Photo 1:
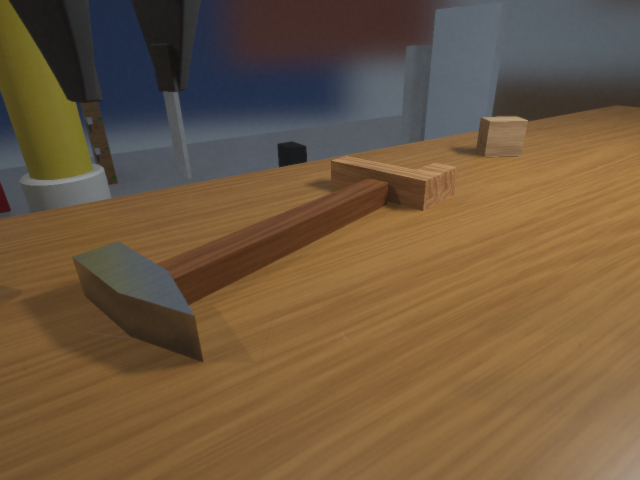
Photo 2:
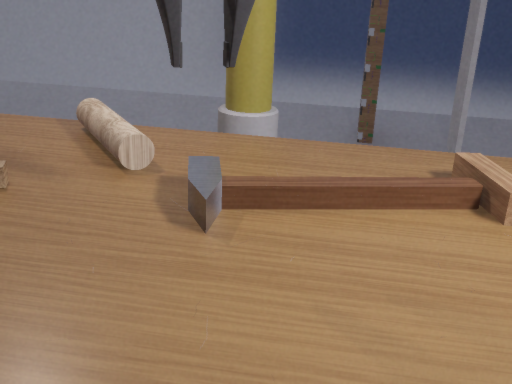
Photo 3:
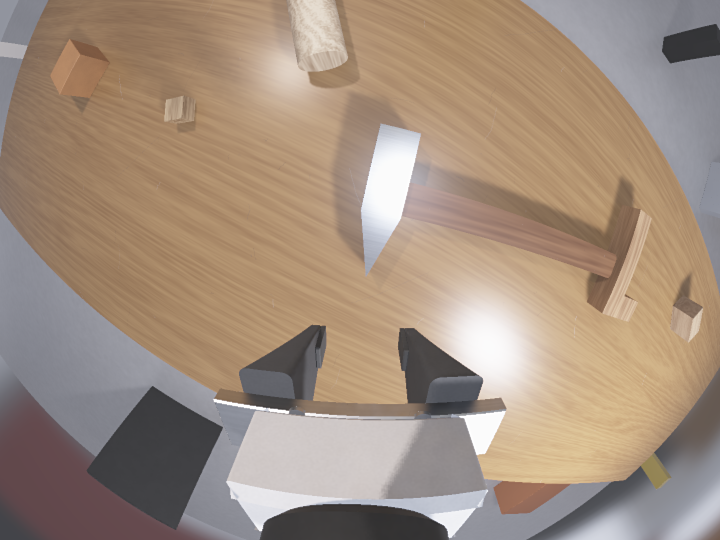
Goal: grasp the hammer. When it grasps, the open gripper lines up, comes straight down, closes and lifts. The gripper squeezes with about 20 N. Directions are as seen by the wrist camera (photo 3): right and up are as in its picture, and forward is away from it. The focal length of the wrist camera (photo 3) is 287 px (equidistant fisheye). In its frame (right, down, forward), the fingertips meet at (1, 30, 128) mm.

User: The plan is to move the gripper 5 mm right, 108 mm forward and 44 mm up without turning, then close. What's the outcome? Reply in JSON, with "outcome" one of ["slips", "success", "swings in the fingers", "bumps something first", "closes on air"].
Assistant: {"outcome": "swings in the fingers"}
